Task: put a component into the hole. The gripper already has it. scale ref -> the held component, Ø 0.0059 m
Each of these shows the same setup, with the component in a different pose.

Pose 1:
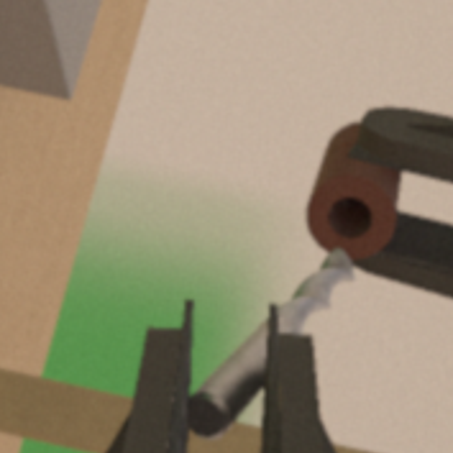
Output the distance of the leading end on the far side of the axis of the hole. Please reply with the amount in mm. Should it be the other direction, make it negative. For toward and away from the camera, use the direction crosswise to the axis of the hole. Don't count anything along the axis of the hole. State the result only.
4.3
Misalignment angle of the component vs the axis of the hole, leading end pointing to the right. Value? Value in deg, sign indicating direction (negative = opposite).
11
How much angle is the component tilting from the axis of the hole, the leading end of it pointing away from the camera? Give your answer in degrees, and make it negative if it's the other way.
5

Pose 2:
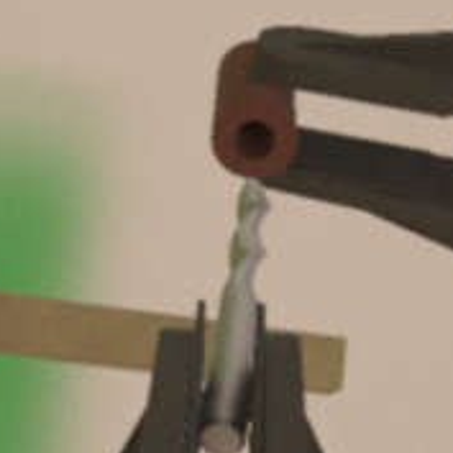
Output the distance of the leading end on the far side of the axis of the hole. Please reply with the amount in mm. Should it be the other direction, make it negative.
1.4
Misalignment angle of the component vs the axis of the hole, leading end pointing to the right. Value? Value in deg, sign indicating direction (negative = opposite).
3

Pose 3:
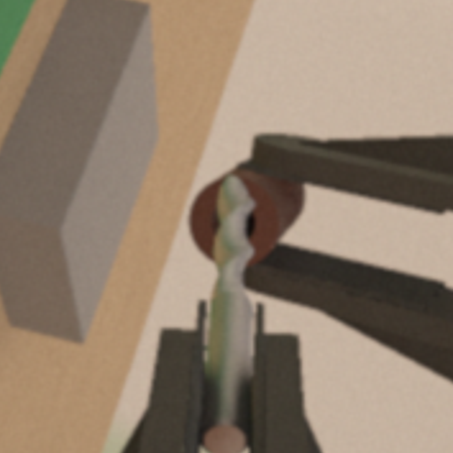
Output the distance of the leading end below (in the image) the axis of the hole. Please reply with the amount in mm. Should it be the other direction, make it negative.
-5.7
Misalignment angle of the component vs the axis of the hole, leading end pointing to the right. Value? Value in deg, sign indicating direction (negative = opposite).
-9
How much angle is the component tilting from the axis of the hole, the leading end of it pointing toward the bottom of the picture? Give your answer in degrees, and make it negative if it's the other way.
-19

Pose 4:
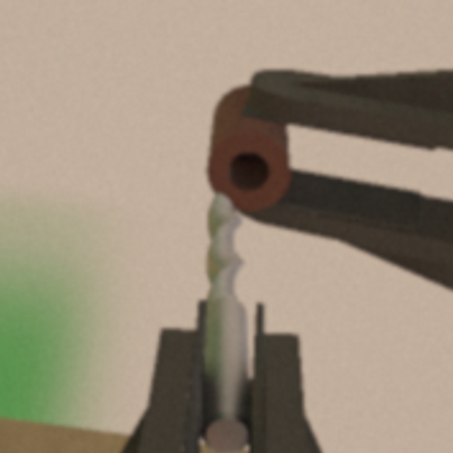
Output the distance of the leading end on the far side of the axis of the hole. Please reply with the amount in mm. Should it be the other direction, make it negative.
-1.4
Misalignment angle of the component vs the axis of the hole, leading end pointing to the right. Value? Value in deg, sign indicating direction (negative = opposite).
-2
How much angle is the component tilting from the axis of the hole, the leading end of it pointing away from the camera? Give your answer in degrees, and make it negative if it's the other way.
-3

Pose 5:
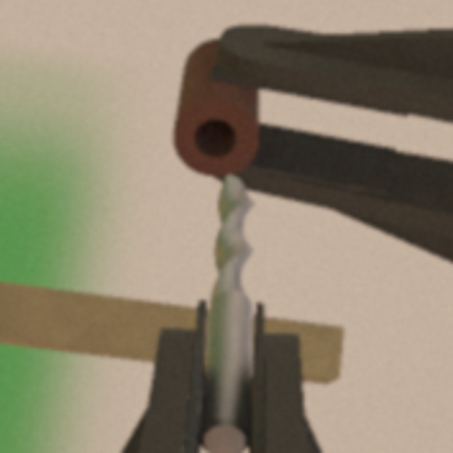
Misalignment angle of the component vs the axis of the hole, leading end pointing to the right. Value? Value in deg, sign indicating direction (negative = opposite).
0
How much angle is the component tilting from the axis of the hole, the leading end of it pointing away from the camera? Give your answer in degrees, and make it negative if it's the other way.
0
